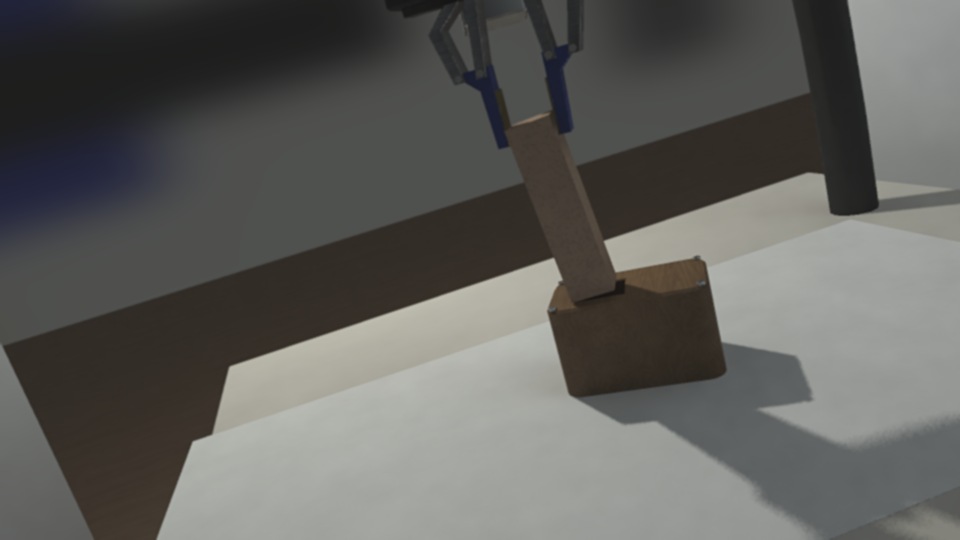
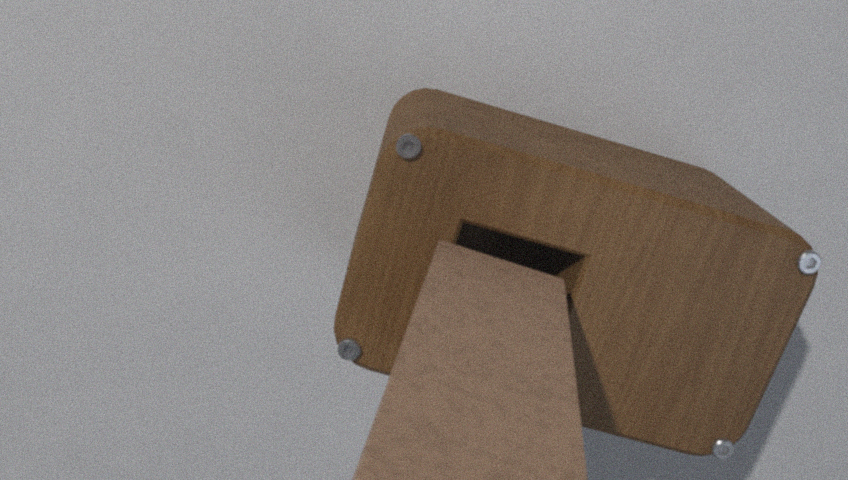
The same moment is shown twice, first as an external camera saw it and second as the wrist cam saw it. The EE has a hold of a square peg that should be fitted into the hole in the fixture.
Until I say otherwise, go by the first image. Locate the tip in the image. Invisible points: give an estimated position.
(594, 288)

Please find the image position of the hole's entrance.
(602, 289)

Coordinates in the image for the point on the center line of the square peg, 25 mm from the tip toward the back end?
(581, 255)

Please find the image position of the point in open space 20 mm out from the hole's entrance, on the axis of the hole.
(596, 262)

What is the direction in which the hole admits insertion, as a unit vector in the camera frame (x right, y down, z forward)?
[0.26, 0.93, 0.26]

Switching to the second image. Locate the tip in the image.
(481, 317)

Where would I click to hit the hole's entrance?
(505, 298)

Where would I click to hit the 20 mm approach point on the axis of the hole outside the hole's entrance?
(513, 333)

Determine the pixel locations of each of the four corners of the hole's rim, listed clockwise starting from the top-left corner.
(463, 223), (586, 258), (544, 370), (425, 338)

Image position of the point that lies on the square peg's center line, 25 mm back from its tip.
(475, 361)

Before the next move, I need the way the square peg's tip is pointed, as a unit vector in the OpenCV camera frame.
[0.12, -0.28, 0.95]

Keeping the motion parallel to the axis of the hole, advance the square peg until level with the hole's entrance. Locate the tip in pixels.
(480, 311)

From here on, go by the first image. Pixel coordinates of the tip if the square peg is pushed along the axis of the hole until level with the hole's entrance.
(595, 293)

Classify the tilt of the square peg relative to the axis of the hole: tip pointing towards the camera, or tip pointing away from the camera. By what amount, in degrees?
1° towards

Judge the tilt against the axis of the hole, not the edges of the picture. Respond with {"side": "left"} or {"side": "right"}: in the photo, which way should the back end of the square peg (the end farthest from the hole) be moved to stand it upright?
{"side": "right"}

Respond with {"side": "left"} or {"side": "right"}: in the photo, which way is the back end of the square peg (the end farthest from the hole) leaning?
{"side": "left"}

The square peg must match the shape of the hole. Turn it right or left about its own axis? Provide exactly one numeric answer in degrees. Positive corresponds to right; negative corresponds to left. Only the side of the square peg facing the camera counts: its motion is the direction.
0

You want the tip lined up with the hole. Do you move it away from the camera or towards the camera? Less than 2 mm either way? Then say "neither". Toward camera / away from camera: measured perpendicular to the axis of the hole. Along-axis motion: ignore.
away

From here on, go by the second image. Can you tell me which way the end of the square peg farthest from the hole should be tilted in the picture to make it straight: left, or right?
Right

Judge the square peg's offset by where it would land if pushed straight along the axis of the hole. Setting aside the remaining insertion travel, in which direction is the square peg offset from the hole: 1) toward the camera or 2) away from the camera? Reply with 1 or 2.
2

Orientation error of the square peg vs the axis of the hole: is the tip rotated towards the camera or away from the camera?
away
